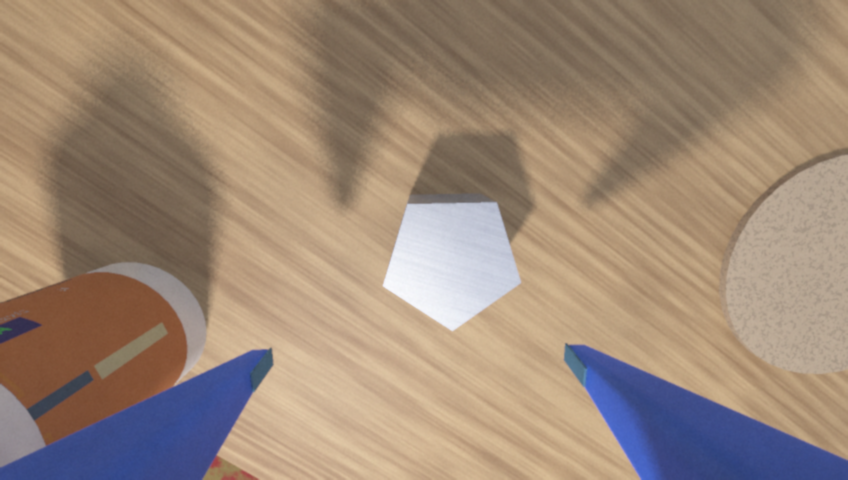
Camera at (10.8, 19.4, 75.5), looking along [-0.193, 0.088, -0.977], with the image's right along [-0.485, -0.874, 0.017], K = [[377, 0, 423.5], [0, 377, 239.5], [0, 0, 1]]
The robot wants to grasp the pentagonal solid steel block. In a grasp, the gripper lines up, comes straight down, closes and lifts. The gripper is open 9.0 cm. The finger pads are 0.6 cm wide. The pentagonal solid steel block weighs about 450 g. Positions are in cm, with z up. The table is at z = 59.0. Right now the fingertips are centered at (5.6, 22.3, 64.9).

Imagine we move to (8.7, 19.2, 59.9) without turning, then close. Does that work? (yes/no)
yes

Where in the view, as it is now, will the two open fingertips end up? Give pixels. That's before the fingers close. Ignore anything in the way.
(337, 200) and (554, 198)

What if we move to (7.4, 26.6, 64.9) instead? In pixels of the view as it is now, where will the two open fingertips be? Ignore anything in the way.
(121, 371) and (413, 366)

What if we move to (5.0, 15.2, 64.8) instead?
(484, 263) and (783, 260)

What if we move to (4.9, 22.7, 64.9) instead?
(273, 379) and (560, 374)

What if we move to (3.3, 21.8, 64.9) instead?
(326, 406) and (607, 401)

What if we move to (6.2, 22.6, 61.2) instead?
(292, 299) and (516, 296)

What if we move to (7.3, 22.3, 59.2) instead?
(298, 260) and (500, 257)
